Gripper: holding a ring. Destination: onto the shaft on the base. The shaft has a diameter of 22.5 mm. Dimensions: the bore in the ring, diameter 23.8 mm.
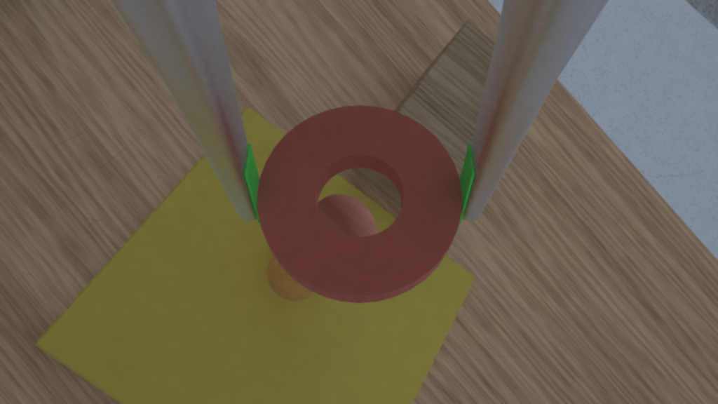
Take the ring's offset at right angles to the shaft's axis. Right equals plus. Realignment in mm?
2 mm

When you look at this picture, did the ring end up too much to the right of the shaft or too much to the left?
left

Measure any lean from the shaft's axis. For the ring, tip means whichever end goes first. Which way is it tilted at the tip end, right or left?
right
